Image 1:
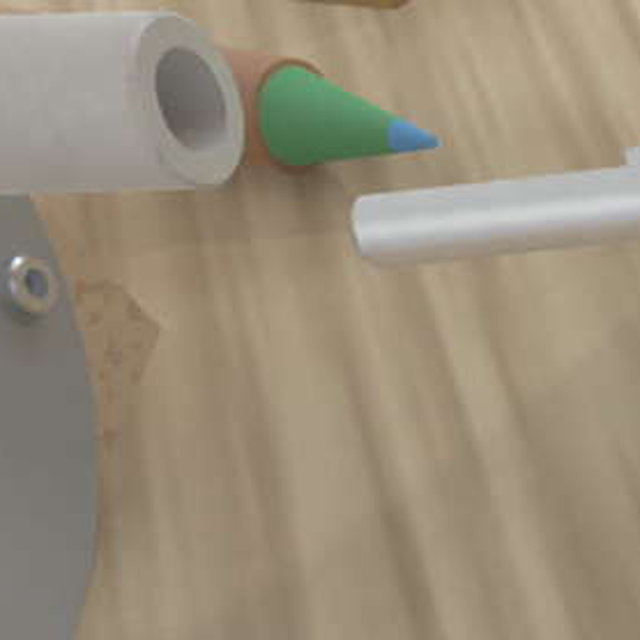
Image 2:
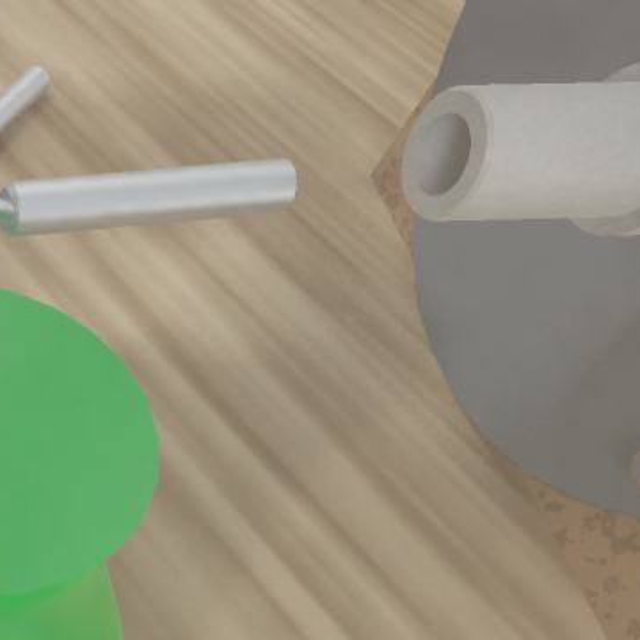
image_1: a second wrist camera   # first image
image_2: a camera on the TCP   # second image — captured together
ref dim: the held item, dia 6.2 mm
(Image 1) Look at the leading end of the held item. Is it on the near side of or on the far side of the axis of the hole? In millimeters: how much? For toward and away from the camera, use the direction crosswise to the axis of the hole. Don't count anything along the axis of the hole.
Far side, 1.8 mm

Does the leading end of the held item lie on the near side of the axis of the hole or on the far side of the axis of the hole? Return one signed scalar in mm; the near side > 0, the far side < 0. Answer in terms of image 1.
-1.8

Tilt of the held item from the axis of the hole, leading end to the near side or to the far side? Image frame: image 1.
Near side

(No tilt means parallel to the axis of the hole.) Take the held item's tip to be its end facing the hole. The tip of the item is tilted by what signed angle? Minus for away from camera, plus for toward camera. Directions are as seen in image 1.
+3.8°

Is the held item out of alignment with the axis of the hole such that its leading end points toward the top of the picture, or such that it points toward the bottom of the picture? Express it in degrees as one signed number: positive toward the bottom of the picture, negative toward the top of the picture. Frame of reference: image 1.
4.6

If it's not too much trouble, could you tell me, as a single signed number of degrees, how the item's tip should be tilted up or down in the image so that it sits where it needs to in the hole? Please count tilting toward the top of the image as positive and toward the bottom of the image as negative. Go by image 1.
+4.6°
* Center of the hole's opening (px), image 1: [192, 101]
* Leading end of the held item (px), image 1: [365, 233]
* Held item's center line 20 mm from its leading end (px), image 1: [602, 206]
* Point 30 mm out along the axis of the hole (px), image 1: [563, 90]
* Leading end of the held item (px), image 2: [284, 185]
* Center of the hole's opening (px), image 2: [441, 154]
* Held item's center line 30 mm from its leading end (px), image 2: [42, 207]
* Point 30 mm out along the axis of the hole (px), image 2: [167, 160]
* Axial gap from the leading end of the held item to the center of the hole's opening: 10.9 mm
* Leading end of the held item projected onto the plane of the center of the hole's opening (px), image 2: [374, 183]
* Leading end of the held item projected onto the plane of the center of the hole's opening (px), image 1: [235, 237]
